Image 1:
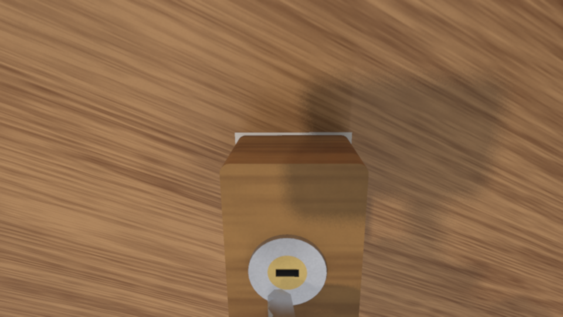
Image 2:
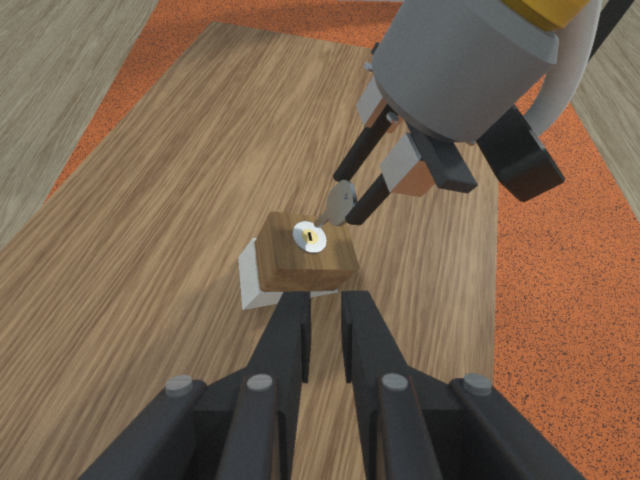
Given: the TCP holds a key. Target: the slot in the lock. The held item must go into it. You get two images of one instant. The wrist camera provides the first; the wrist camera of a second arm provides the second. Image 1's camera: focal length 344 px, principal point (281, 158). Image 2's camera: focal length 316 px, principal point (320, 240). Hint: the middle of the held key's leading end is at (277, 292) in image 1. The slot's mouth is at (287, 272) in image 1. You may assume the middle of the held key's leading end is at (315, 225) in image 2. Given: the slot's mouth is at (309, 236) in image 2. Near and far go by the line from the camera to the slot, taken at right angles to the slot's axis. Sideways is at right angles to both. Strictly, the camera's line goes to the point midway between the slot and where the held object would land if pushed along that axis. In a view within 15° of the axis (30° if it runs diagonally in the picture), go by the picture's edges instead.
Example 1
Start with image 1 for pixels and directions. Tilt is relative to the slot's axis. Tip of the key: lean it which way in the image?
Right

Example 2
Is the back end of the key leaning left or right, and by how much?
Right, 7°

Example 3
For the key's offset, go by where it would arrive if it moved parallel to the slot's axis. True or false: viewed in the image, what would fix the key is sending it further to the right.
True

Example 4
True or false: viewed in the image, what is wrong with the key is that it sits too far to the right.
False

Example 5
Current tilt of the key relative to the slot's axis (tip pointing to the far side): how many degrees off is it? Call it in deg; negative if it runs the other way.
6

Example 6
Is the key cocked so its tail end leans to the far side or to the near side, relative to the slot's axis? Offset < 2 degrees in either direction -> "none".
Near side
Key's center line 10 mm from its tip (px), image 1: (281, 313)
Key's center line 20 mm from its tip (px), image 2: (331, 211)
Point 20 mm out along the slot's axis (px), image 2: (321, 220)
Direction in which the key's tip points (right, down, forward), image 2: [-0.53, 0.41, 0.75]
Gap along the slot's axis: 10.1 mm
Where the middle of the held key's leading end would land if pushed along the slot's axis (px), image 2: (309, 233)
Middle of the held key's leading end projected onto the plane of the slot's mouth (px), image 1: (279, 272)
